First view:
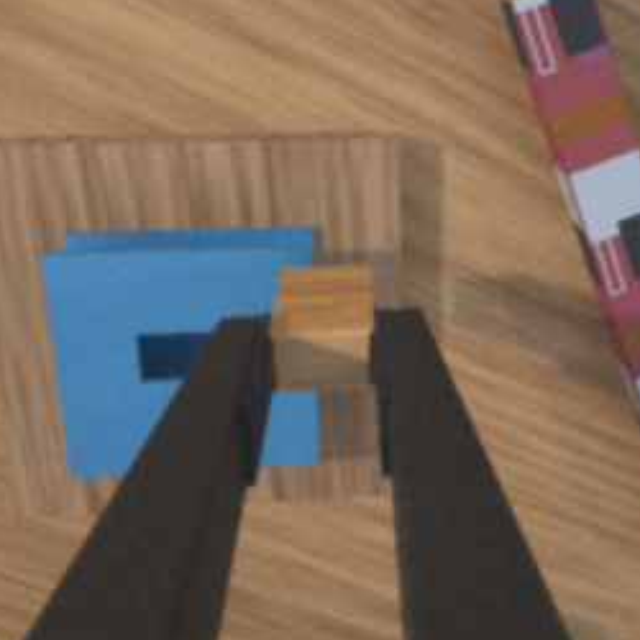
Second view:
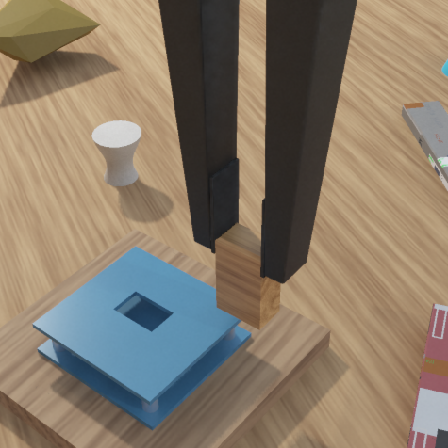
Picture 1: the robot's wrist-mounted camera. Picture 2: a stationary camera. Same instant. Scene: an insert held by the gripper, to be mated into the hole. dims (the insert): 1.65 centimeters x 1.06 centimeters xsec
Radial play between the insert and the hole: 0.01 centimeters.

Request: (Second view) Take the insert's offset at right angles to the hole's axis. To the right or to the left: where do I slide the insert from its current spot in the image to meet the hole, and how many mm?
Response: To the left, 33.2 mm
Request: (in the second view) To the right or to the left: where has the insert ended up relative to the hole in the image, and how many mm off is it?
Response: To the right, 33.2 mm
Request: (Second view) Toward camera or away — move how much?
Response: 7.5 mm away from the camera.
